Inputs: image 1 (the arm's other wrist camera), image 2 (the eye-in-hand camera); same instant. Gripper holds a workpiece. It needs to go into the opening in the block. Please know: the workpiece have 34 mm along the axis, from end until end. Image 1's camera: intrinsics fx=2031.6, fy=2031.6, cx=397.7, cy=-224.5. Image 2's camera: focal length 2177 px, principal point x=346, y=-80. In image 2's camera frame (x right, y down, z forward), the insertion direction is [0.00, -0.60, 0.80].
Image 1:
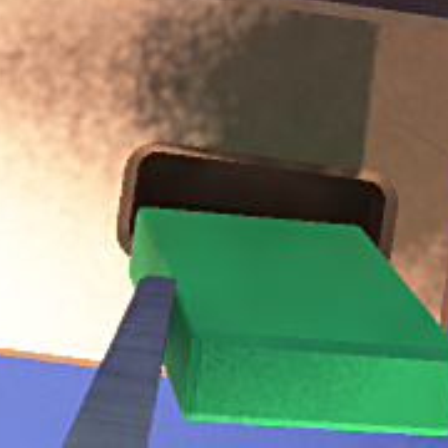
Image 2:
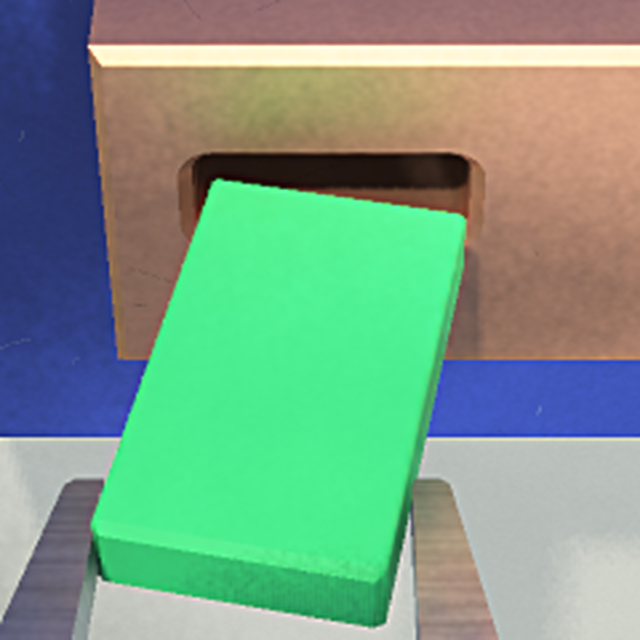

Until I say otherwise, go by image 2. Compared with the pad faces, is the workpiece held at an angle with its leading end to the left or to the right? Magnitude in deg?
right, 11°

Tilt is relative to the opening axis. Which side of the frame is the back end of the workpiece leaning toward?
Left

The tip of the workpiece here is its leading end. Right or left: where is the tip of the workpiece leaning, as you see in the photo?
right

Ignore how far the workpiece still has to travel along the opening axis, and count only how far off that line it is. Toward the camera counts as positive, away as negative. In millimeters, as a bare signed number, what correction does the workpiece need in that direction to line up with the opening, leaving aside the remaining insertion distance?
-2.0

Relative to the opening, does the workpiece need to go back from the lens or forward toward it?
Back from the lens, 2.0 mm.
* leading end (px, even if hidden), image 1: x=245, y=250
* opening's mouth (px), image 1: x=257, y=217
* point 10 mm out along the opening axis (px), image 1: x=254, y=246
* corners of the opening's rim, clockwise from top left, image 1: x=139, y=151, x=388, y=186, x=374, y=282, x=124, y=248
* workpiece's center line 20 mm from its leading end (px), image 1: x=289, y=324
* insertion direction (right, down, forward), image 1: [-0.05, -0.03, 1.00]
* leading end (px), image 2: x=339, y=219
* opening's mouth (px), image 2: x=331, y=202
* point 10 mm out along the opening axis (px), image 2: x=330, y=294
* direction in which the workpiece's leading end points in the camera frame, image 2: [0.20, -0.59, 0.78]
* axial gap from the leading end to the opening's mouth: 4.0 mm
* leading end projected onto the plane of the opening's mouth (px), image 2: x=339, y=183
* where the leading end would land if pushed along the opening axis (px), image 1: x=246, y=238
